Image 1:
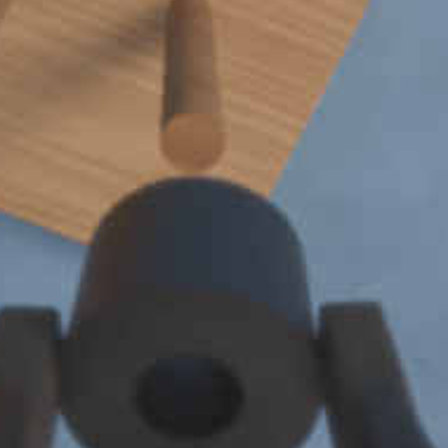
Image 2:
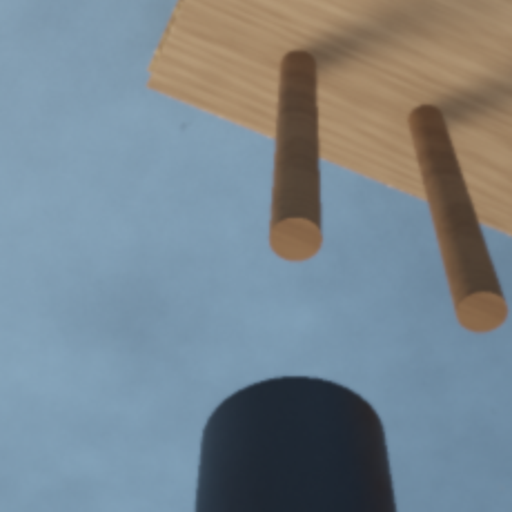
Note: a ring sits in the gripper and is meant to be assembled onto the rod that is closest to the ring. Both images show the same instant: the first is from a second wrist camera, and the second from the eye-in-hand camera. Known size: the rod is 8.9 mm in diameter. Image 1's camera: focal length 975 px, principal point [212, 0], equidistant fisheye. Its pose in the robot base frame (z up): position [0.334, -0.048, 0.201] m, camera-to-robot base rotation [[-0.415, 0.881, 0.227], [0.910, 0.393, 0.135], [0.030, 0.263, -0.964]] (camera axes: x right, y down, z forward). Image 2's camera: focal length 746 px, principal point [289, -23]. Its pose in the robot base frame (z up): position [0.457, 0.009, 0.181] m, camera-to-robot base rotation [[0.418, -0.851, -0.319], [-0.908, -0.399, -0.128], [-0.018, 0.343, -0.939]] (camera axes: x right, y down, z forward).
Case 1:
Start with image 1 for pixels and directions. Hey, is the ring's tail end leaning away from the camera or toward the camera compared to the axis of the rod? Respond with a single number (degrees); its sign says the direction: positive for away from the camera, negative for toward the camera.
0

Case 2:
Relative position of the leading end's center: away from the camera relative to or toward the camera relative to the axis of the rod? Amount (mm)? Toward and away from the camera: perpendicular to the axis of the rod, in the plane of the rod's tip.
Toward, 1.1 mm
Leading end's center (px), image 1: [195, 272]
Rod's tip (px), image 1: [192, 143]
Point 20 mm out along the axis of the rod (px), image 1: [194, 212]
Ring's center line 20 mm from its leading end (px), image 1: [189, 394]
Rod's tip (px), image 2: [295, 239]
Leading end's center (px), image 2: [293, 443]
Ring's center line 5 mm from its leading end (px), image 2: [294, 483]
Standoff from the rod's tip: 35.3 mm
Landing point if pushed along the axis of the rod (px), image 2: [296, 245]
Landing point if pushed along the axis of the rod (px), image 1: [191, 136]

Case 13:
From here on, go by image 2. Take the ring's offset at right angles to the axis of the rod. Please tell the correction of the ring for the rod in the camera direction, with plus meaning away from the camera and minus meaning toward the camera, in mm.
-1.1 mm

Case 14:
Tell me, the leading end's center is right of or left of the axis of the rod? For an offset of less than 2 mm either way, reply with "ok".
ok
